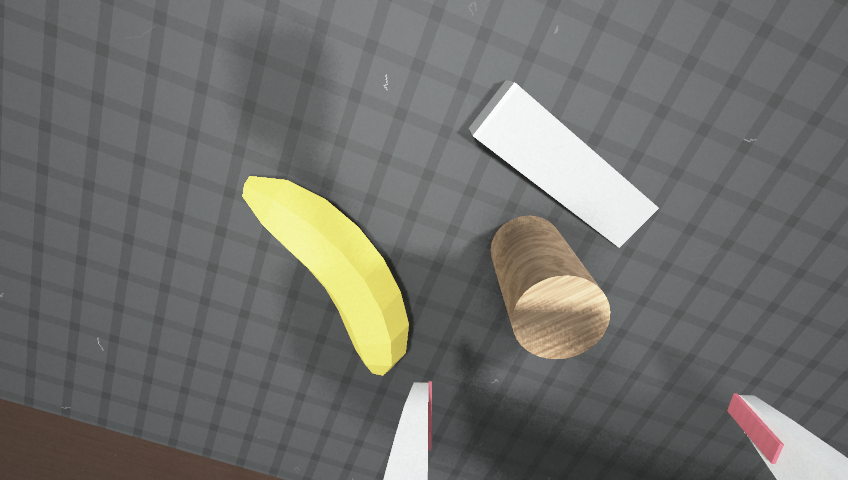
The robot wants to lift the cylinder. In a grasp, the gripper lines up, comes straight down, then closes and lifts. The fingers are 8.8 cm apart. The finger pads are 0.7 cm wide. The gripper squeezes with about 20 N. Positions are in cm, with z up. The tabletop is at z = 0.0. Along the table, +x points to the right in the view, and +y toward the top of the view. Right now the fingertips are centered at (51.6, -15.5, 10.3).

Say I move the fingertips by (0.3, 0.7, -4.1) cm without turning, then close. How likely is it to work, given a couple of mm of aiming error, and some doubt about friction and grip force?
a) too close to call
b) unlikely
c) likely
c

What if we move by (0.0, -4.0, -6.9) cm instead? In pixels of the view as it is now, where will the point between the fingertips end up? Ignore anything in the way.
(524, 360)

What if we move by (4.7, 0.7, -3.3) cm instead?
(686, 317)

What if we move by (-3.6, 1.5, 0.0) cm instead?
(461, 352)

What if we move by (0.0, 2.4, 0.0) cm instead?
(592, 325)

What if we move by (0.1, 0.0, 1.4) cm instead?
(598, 431)

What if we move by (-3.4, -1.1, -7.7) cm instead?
(452, 298)

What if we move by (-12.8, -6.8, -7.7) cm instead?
(270, 392)
